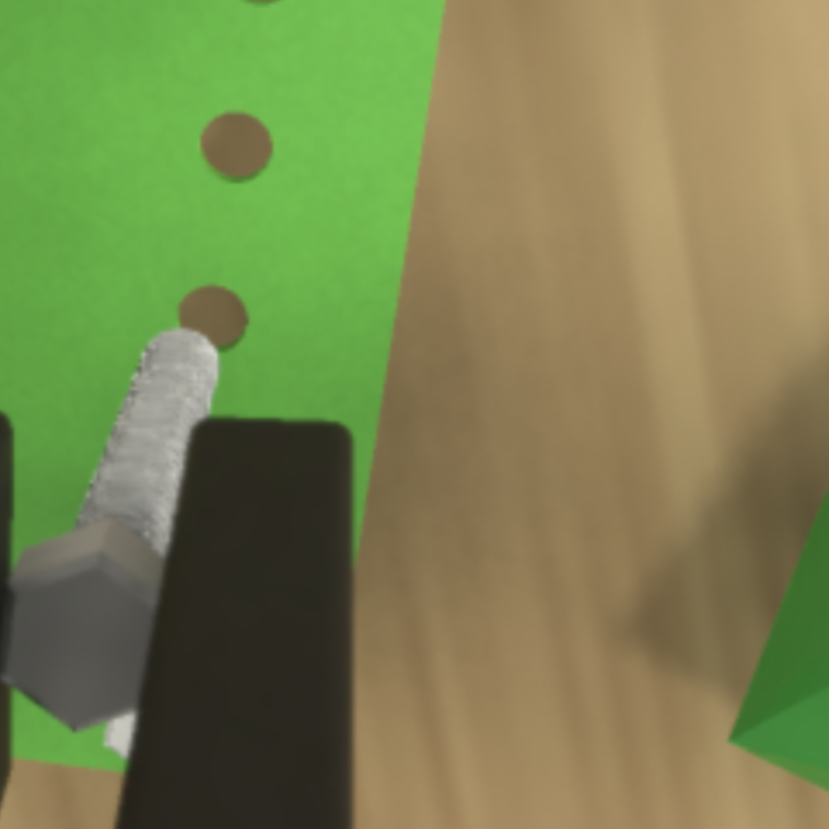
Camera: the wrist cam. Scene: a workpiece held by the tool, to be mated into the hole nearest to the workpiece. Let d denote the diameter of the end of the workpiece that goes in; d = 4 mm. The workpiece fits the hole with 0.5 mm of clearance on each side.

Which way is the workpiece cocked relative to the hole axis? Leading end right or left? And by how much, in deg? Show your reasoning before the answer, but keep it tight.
Leading end at (180, 364)
30 mm back along its center line: (91, 628)
If it were straight, that would be at (117, 653)
The difference has a component of 30.4 px left
At about 27.38 px/mm, that's 30.4 / 27.38 = 1.1 mm
Its rear end leans asin(1.1 / 30) = 2° that way, so its leading end points right
Answer: right, 2°
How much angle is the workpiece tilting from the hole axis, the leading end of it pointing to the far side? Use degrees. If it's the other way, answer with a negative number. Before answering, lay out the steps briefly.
Leading end at (180, 364)
30 mm back along its center line: (91, 628)
If it were straight, that would be at (117, 653)
The difference has a component of 18.4 px to the near side
At about 24.95 px/mm, that's 18.4 / 24.95 = 0.7 mm
Its rear end leans asin(0.7 / 30) = 1° that way, so its leading end points to the far side
Answer: 1
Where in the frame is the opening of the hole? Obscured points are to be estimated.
(235, 147)
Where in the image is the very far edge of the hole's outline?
(228, 182)
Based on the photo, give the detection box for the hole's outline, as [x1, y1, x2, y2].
[198, 111, 272, 182]
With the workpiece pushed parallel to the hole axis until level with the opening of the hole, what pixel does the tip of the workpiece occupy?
(229, 140)
